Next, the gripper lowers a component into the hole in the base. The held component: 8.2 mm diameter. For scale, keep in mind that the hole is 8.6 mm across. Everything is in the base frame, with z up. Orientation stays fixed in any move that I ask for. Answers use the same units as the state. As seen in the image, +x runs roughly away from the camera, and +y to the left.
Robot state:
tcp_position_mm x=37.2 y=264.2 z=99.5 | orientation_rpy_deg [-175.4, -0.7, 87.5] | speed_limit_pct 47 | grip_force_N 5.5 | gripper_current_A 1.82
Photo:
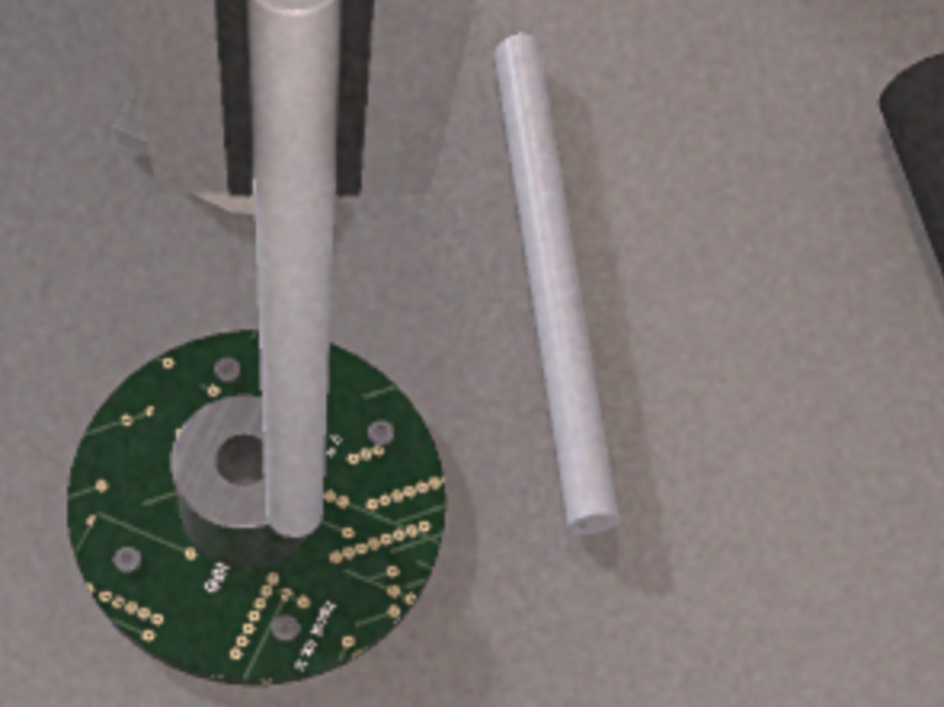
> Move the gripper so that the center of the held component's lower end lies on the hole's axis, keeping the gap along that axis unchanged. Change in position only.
x=12.5 y=7.3 z=0.0

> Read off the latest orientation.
[-175.4, -0.7, 87.5]
